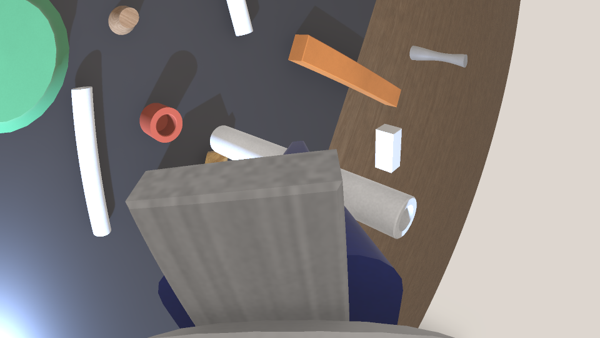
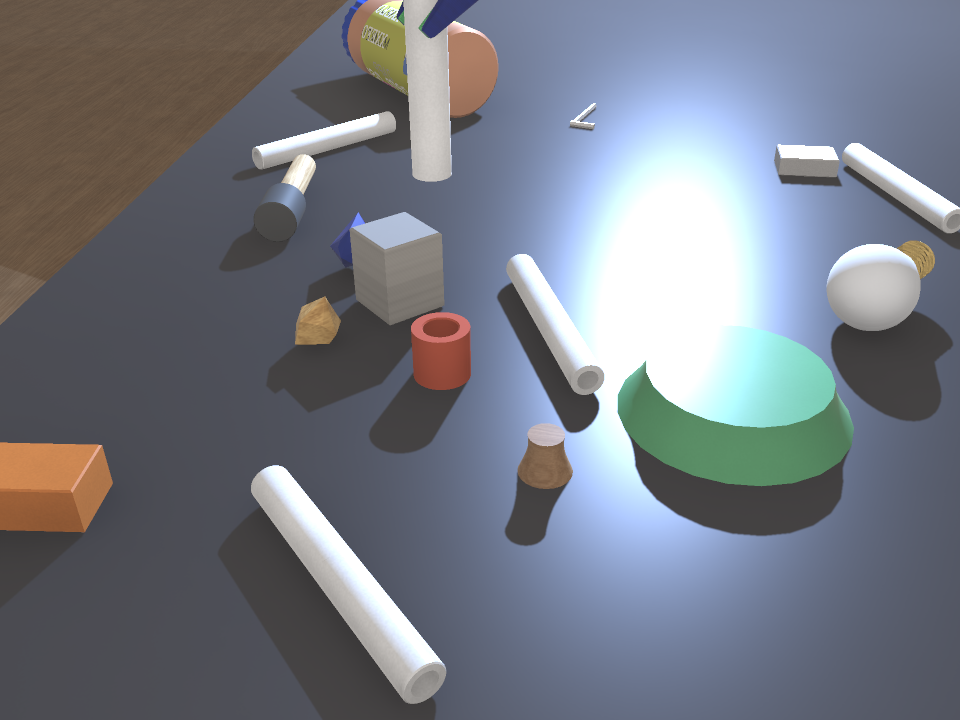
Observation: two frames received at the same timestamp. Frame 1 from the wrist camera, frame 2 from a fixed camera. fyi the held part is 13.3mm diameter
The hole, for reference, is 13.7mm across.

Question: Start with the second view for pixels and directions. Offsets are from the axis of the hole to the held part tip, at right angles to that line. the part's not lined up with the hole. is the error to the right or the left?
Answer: to the left

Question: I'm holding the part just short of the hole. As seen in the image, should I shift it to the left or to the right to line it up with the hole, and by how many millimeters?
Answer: To the right, 1 mm

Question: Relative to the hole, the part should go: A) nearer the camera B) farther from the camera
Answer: B

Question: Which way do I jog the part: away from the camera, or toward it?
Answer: away

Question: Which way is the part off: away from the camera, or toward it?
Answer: toward
